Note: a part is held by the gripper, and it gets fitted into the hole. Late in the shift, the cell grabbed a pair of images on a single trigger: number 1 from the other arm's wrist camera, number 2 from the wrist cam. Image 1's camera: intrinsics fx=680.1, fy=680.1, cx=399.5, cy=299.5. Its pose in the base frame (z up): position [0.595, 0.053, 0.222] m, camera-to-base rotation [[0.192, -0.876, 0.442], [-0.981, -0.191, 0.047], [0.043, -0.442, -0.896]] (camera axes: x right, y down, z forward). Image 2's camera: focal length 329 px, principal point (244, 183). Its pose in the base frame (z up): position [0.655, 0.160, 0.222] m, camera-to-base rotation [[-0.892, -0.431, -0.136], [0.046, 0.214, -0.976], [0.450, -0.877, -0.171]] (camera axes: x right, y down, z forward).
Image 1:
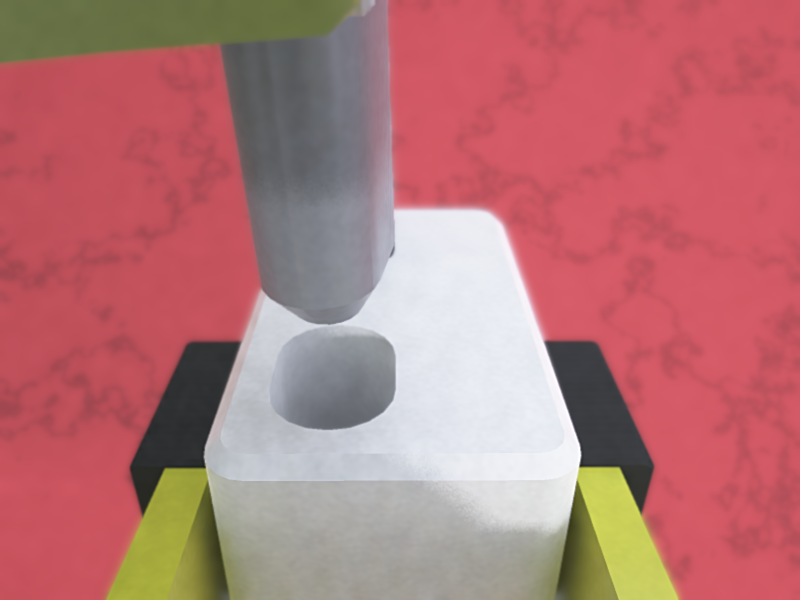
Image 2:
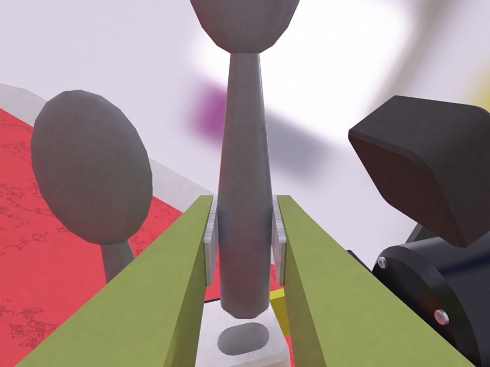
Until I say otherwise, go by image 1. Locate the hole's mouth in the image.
(334, 371)
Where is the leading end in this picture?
(333, 293)
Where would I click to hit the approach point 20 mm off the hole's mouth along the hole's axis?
(325, 186)
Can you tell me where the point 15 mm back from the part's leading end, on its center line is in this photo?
(318, 139)
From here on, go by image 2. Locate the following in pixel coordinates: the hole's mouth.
(243, 338)
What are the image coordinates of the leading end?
(245, 311)
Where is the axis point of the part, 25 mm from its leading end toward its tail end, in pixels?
(245, 246)
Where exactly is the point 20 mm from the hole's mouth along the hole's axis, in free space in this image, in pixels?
(236, 289)
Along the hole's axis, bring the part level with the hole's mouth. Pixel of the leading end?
(248, 335)
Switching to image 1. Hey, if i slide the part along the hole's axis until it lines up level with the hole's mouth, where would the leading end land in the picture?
(338, 382)
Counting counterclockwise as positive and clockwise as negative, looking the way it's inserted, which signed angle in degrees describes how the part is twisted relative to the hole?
-12°
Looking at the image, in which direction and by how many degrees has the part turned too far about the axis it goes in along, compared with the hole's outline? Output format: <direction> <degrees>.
clockwise 12
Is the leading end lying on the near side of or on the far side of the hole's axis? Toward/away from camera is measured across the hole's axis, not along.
near side
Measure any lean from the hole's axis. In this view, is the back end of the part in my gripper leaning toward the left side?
Yes
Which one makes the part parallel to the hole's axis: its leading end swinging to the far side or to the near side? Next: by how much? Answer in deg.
near side, 6°
